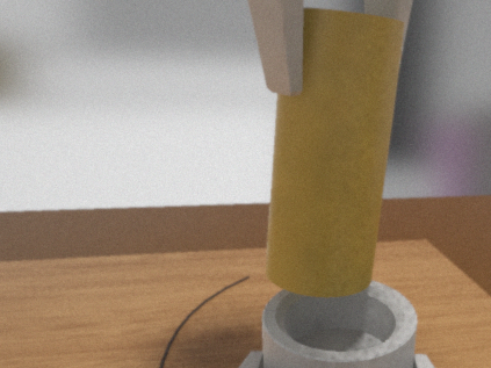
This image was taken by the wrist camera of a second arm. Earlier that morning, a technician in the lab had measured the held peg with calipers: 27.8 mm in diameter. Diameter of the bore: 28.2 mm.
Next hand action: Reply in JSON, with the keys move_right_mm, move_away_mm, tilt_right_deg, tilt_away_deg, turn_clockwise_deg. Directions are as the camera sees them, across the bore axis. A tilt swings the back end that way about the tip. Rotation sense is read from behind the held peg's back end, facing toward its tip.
{"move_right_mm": 5.6, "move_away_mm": -8.8, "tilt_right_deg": -4, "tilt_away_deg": -4, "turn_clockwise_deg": 0}
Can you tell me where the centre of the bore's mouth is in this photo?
[340, 312]
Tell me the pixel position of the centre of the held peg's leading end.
[319, 273]
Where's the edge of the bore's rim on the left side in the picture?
[283, 311]
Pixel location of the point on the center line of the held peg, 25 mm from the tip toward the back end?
[328, 180]
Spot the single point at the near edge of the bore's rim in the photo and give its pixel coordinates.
[340, 346]
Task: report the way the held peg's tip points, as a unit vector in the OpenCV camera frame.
[-0.11, 0.95, 0.28]
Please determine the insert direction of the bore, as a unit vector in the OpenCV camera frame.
[-0.04, 0.94, 0.35]
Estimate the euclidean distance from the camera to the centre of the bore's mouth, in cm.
13.1 cm
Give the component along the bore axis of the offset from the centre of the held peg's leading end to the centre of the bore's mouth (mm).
6
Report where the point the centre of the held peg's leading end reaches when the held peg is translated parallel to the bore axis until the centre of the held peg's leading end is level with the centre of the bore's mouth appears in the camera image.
[318, 293]
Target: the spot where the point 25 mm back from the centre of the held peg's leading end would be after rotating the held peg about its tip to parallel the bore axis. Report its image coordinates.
[320, 181]
